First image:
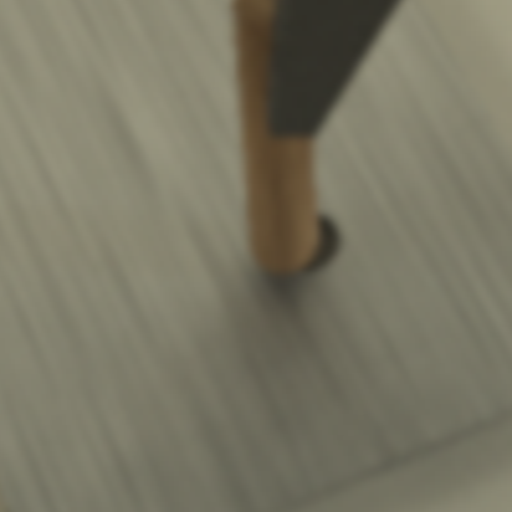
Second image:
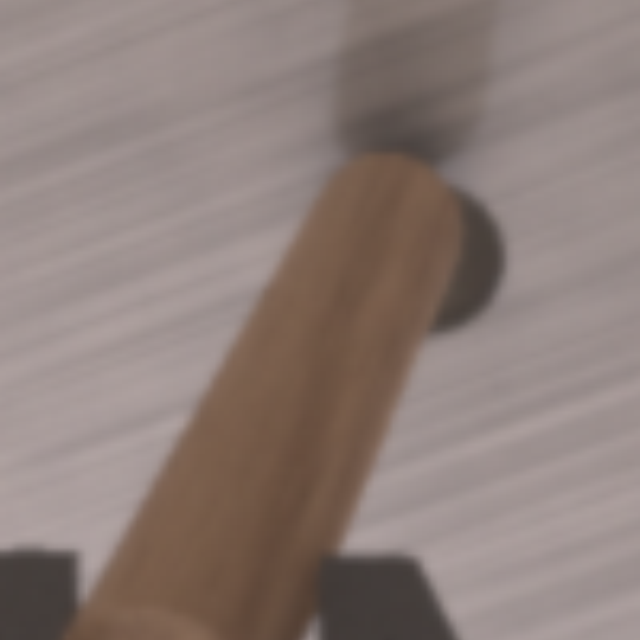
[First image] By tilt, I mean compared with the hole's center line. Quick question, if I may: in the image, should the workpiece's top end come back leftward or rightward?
It should come back 2° rightward.
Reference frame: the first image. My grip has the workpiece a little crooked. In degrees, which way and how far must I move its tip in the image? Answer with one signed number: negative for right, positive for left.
2°
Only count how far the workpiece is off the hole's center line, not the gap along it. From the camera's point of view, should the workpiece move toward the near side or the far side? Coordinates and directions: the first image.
Toward the far side.
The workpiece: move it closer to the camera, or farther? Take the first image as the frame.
Farther
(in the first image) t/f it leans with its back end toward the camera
true
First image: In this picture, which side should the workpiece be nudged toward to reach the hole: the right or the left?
It should be nudged toward the right.
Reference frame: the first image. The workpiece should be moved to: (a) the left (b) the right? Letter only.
b
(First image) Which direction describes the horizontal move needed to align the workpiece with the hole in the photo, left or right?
Right
